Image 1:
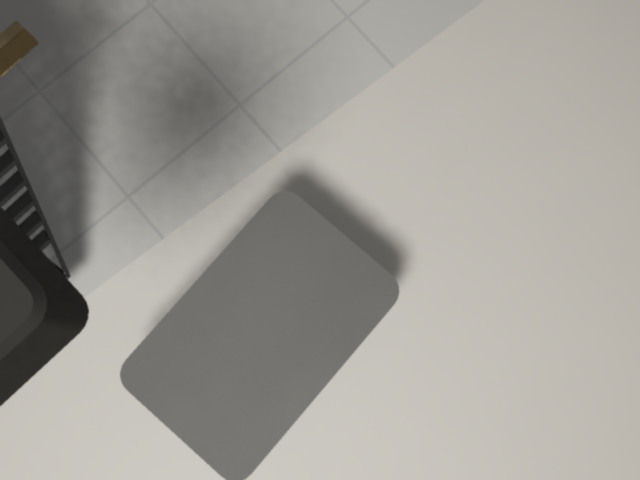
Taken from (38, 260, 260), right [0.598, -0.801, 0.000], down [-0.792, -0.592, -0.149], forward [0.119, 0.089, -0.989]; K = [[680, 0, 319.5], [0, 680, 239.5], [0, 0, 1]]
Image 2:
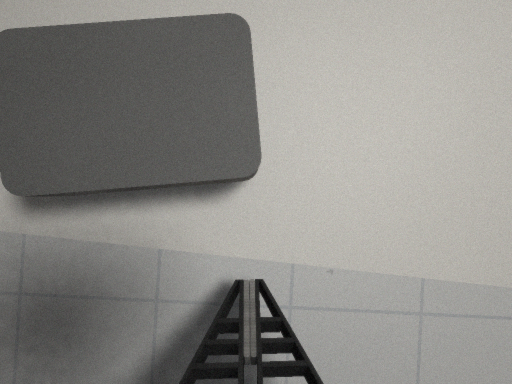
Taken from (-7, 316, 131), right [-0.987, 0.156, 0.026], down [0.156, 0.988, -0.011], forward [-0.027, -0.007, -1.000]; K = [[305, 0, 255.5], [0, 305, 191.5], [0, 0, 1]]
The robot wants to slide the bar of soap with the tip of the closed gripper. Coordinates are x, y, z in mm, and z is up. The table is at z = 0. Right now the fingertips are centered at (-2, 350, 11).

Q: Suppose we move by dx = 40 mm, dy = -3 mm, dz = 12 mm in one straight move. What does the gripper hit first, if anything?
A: Nothing
